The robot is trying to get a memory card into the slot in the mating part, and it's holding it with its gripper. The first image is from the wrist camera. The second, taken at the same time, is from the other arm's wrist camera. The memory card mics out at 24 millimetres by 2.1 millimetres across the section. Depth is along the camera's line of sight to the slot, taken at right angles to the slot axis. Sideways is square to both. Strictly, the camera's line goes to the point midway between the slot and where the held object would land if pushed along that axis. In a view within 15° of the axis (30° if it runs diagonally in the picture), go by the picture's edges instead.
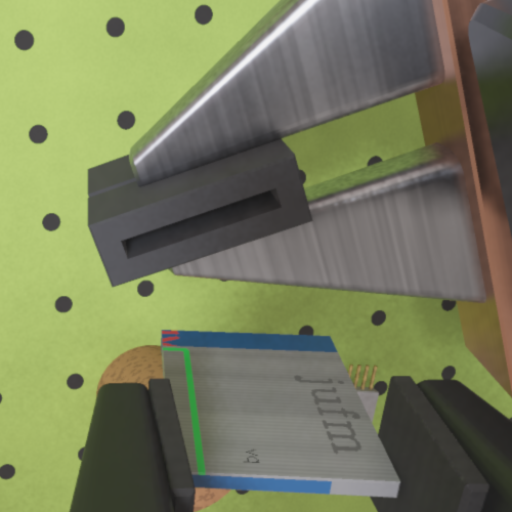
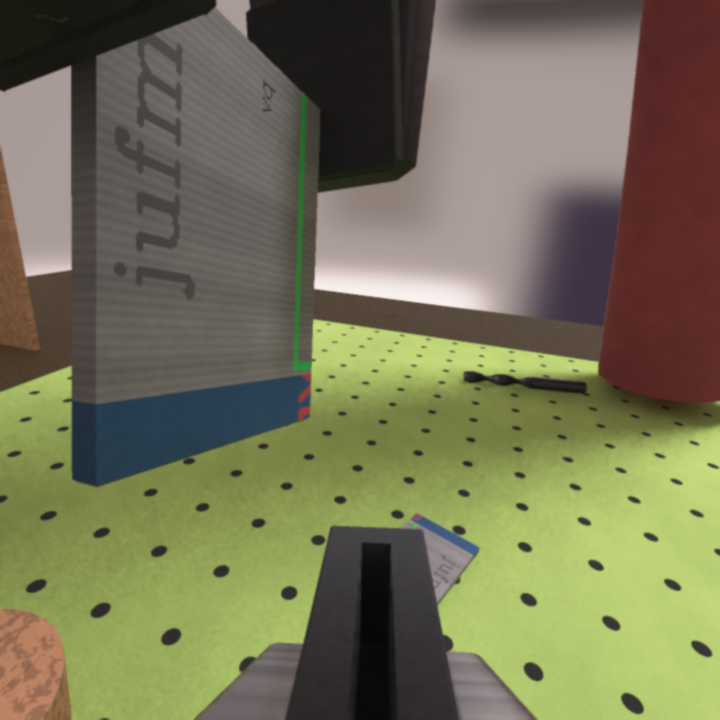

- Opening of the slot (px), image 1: (200, 224)
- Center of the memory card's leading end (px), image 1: (244, 338)
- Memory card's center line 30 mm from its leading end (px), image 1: (281, 473)
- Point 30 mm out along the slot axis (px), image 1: (233, 312)
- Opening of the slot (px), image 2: (374, 619)
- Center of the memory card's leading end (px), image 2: (225, 441)
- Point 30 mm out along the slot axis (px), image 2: (382, 267)
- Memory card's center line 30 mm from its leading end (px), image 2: (233, 63)
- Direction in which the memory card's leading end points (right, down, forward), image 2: [-0.04, 1.00, 0.07]
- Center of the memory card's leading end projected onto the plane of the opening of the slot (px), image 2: (228, 617)
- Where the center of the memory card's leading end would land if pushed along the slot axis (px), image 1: (226, 291)
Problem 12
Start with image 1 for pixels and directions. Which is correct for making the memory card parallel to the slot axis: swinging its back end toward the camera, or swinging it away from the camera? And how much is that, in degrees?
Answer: Away, 1°
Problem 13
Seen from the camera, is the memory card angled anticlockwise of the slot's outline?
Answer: No
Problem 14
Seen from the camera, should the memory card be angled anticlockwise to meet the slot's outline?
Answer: Yes
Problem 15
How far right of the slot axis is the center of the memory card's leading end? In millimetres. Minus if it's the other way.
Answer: 0.2
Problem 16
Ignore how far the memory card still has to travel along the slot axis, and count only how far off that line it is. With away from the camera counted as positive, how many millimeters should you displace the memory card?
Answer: -12.7 mm
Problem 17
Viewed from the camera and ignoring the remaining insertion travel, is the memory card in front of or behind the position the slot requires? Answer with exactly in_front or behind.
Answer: behind
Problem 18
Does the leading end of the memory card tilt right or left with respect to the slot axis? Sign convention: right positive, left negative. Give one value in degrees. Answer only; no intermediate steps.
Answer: 3
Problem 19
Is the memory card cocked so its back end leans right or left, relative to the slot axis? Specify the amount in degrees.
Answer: Left, 3°
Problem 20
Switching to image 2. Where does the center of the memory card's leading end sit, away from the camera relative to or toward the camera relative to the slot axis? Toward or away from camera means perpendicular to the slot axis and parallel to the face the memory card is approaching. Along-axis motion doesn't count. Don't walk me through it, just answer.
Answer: Away
